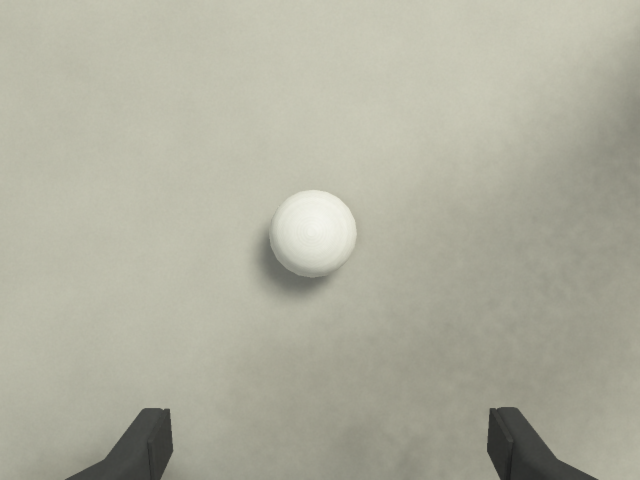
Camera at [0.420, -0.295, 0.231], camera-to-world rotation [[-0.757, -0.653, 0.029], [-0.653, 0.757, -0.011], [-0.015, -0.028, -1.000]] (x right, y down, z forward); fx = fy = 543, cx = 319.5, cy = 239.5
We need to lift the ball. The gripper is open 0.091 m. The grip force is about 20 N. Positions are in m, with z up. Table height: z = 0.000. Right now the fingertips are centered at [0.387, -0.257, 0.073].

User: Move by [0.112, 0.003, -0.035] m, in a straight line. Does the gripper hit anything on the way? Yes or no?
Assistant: No

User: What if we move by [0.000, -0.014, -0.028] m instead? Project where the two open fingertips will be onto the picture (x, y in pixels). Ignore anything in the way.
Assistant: [222, 371] and [490, 370]

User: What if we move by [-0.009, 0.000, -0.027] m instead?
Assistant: [214, 421] and [484, 420]

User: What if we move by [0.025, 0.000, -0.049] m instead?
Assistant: [159, 344] and [398, 343]

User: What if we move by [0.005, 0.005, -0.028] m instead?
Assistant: [175, 404] and [442, 403]
